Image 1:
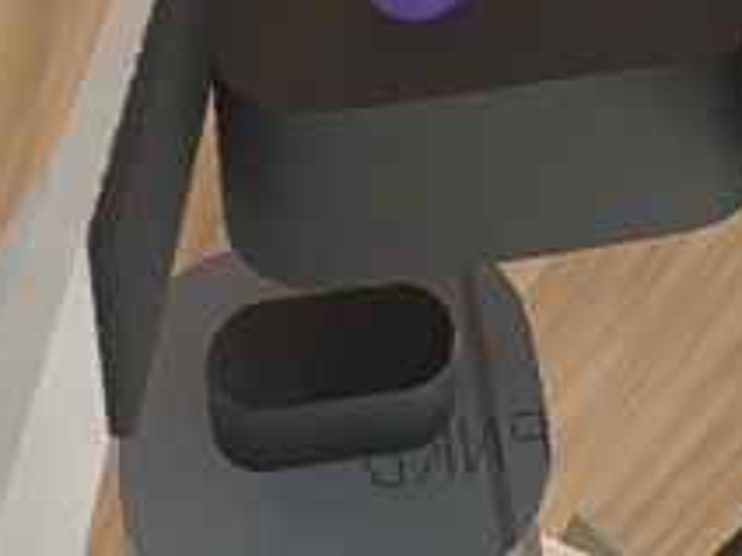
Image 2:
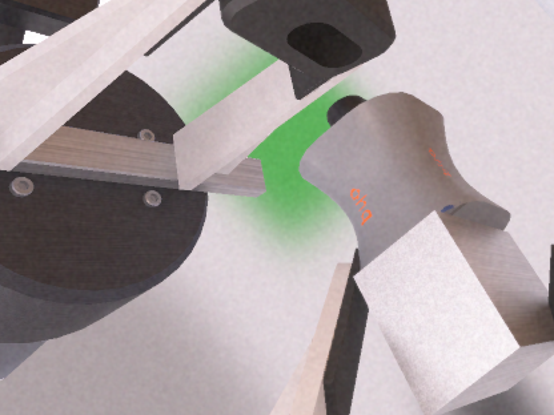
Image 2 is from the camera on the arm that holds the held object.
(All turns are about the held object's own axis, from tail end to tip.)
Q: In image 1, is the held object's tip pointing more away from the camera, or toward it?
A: Toward
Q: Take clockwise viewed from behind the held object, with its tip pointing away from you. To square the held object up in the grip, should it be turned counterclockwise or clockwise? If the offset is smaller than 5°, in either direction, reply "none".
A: Clockwise
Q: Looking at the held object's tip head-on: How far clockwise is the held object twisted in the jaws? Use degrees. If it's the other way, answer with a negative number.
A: +28
